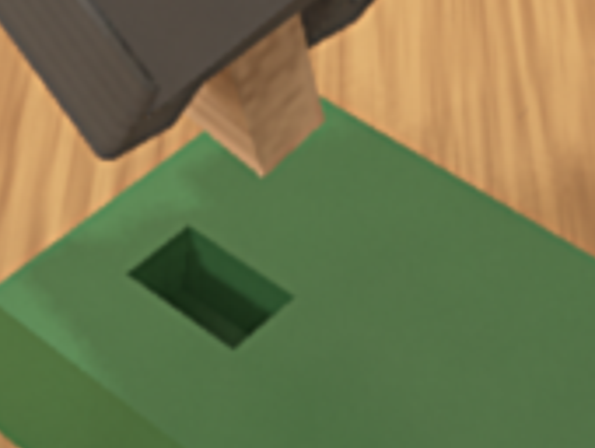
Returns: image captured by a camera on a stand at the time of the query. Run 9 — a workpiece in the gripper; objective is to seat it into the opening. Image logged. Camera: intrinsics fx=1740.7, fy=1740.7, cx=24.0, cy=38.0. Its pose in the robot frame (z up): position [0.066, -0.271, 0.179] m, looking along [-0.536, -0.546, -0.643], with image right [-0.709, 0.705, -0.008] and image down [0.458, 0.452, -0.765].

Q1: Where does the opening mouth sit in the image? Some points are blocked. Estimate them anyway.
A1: (210, 285)

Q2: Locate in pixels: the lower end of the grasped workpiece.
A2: (247, 114)

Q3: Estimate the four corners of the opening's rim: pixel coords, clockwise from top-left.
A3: (125, 273), (188, 224), (295, 297), (233, 350)

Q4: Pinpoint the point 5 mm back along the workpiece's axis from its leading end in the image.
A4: (239, 88)

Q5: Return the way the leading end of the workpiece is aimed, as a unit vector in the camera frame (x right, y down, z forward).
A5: [0.26, 0.57, 0.78]

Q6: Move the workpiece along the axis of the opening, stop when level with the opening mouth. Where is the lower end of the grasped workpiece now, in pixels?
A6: (227, 304)

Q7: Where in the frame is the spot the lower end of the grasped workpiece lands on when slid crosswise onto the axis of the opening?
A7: (227, 95)

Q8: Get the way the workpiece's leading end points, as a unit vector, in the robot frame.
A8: [-0.35, 0.02, -0.94]

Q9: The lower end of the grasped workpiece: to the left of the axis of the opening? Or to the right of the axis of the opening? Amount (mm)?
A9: 2 mm right

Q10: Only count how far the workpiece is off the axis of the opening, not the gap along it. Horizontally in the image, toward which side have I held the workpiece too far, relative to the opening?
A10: The right.

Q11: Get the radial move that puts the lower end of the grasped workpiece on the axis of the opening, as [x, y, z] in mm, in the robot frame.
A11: [-0.8, -3.4, 0.0]

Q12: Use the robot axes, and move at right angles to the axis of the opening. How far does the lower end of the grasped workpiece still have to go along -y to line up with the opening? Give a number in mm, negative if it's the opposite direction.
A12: 3

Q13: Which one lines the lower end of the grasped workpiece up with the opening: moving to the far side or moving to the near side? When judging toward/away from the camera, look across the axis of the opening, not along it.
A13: Far side

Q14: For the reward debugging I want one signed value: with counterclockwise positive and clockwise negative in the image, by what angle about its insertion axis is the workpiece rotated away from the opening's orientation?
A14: -7°

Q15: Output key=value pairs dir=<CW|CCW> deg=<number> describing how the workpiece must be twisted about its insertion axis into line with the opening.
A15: dir=CCW deg=7

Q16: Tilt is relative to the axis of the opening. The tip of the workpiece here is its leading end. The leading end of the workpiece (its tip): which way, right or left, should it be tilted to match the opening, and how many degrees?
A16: Left, 13°

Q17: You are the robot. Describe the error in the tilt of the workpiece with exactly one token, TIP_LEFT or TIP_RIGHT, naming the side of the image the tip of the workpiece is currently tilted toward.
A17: TIP_RIGHT

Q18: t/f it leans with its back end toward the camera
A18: true

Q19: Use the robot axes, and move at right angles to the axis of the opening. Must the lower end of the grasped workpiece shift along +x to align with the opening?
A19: No
